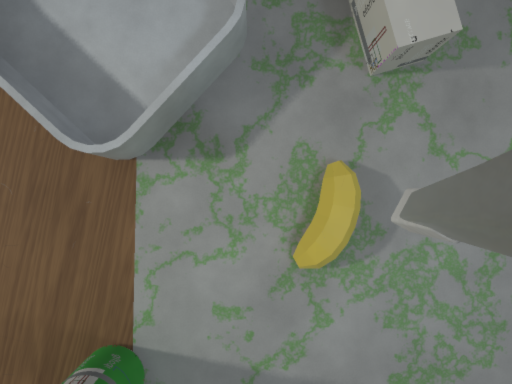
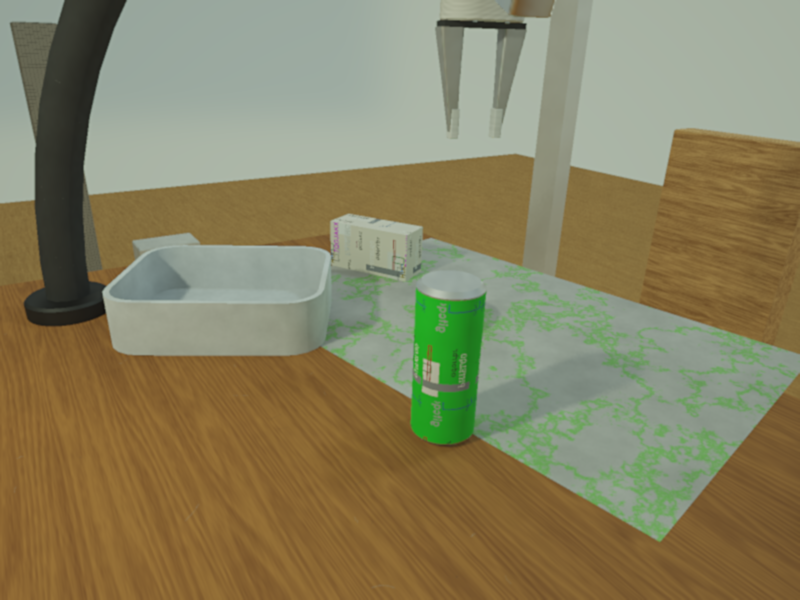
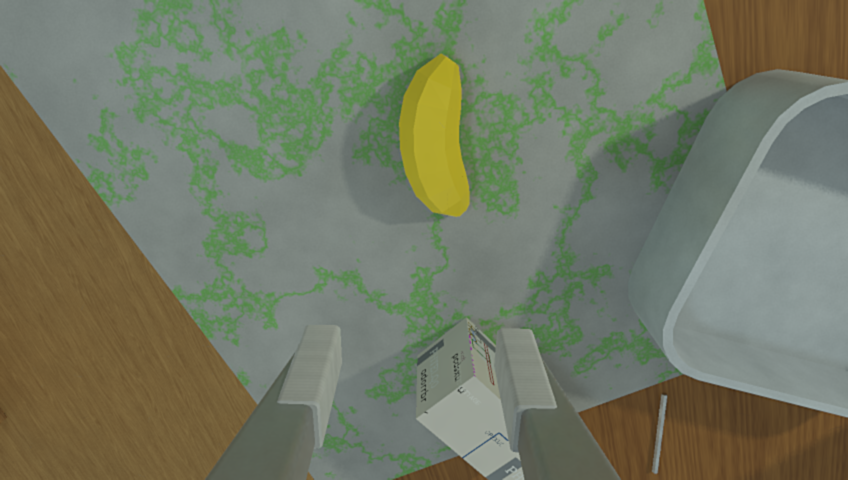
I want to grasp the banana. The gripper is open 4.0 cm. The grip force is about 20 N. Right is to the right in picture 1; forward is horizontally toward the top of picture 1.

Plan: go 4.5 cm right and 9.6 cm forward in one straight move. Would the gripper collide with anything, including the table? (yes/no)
no
